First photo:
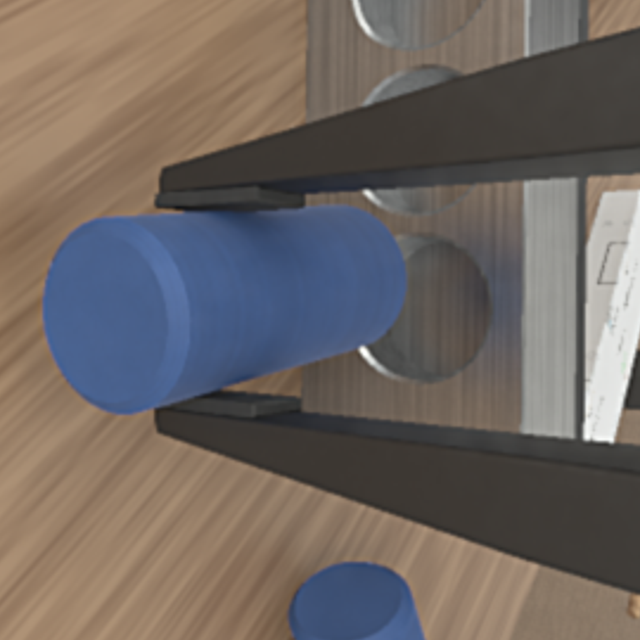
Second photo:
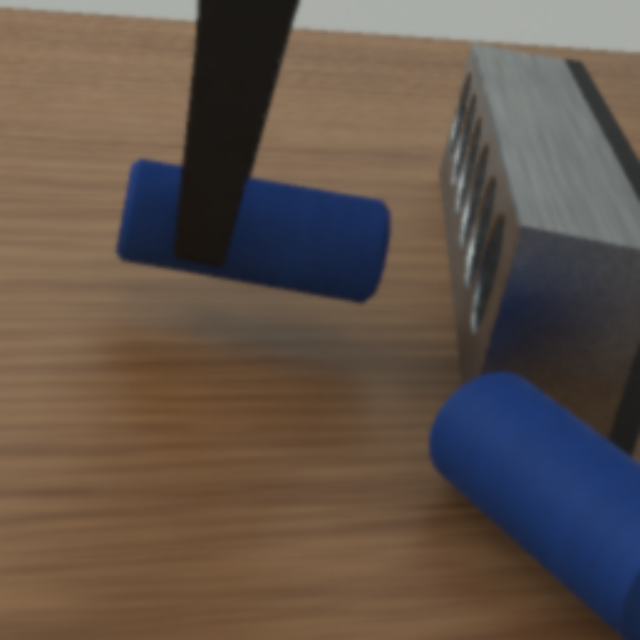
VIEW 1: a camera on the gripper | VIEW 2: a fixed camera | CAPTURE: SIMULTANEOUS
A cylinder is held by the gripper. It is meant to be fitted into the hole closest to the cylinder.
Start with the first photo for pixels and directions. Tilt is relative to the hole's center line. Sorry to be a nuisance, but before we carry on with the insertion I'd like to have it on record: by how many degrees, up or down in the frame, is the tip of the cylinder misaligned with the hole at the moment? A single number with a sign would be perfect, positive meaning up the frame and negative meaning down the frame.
+6°
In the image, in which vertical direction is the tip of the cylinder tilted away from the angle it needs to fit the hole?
Up
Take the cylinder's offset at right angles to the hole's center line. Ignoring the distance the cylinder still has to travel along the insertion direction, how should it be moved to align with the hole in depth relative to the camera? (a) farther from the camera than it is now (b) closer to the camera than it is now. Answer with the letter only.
b
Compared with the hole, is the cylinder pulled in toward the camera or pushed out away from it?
Pushed out
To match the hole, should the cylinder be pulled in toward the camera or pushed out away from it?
Pulled in
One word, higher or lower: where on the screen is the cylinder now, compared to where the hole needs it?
higher
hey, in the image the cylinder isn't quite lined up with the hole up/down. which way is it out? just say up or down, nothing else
up
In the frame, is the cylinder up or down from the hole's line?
It's up from the line in the frame.
